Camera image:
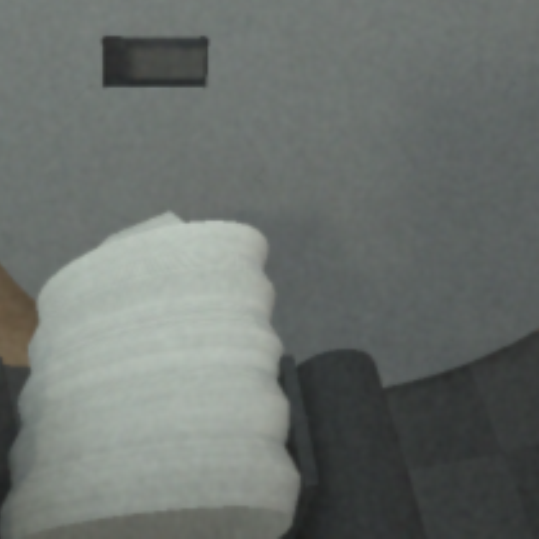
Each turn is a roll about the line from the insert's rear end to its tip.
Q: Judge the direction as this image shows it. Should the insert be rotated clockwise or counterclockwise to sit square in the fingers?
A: clockwise
